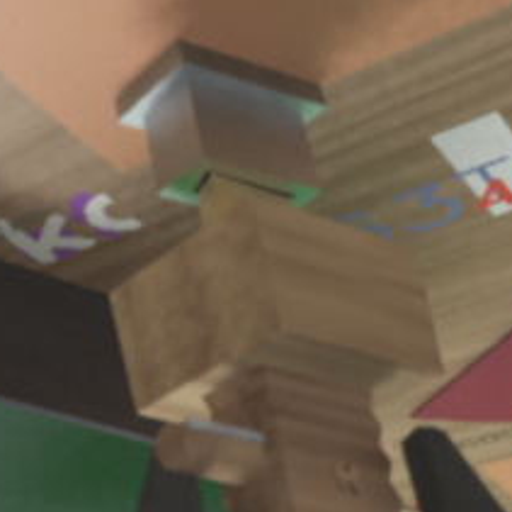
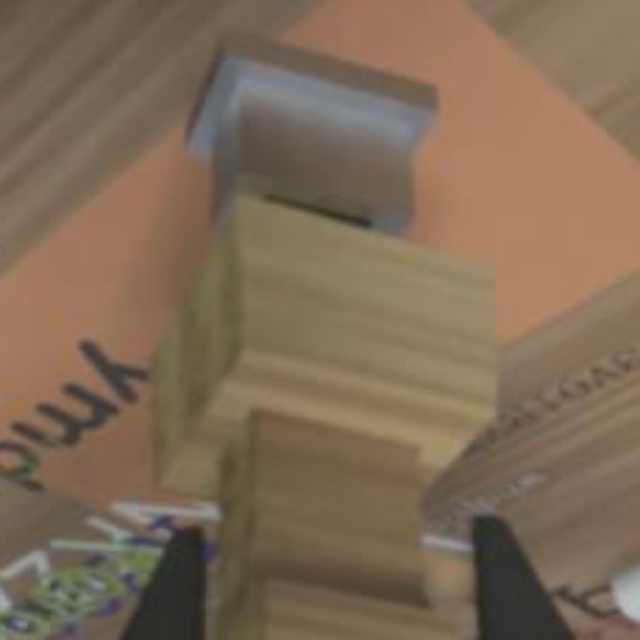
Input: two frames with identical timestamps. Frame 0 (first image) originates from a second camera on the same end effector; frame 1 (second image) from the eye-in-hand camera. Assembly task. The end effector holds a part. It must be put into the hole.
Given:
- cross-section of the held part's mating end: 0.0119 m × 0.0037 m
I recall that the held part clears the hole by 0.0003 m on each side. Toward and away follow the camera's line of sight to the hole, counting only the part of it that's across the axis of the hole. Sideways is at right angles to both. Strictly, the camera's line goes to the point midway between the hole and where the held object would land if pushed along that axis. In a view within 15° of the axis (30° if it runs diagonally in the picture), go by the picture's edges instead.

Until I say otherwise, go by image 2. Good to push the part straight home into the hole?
No. Turn the part 3 degrees anticlockwise, as seen from its back end. Then push it straight in.
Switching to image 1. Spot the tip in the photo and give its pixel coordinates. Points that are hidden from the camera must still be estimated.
(240, 194)
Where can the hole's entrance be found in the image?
(239, 193)
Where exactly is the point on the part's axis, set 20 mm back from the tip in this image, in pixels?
(278, 357)
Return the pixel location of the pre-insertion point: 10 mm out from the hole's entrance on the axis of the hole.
(258, 271)
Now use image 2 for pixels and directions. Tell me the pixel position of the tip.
(312, 226)
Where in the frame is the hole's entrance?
(312, 224)
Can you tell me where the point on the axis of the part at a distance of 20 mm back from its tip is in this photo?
(316, 413)
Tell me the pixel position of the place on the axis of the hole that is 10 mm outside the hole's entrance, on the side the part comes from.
(314, 314)
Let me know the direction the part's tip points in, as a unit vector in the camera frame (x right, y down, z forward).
[0.01, -0.90, 0.43]
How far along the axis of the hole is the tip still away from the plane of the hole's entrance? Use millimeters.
0 mm
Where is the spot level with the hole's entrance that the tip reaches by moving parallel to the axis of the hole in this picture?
(312, 224)
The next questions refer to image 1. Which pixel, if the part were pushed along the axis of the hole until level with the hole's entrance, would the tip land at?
(239, 193)
